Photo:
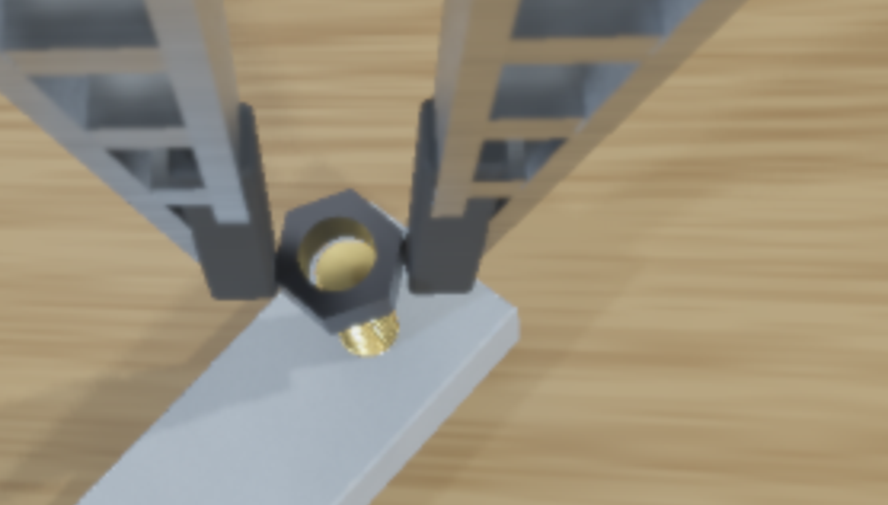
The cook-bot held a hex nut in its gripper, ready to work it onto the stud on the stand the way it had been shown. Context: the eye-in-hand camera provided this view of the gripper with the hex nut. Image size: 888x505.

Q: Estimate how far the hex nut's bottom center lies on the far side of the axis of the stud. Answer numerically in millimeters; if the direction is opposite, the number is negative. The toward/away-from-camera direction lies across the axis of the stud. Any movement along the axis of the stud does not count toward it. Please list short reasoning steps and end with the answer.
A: Bottom at x=345, y=273, stud at x=347, y=269
Gap along the axis ≈ 3.6 mm
Pushed straight on, it lands at x=350, y=287
Its miss has a component of 18.9 px nearer to the camera
Scale that way ≈ 7.66 px/mm
Offset = 18.9 / 7.66 = 2.5 mm
Answer: -2.5
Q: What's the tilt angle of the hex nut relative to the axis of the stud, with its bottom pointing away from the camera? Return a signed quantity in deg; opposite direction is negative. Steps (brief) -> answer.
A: Bottom at x=345, y=273
10 mm back along its center line: x=332, y=243
If it were straight, that would be at x=328, y=227
The difference has a component of 15.0 px nearer to the camera
At about 8.39 px/mm, that's 15.0 / 8.39 = 1.8 mm
Its back end leans asin(1.8 / 10) = 10° that way, so its bottom points further from the camera
Answer: +10
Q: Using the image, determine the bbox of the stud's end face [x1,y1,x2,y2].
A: [315, 239, 380, 299]
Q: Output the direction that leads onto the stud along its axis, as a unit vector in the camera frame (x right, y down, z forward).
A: [0.15, 0.33, 0.93]
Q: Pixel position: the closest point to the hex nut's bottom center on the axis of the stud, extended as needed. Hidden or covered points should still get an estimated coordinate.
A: x=342, y=253
